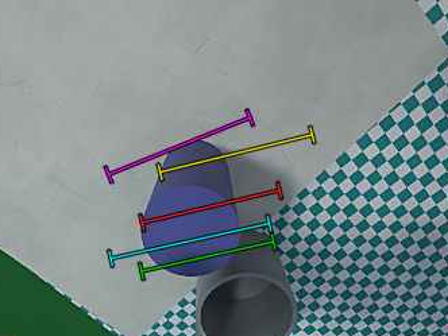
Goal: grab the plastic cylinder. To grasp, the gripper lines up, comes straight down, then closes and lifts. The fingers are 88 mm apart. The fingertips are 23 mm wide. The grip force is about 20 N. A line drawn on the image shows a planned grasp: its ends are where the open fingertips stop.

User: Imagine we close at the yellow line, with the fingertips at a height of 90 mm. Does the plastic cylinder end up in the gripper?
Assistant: No.
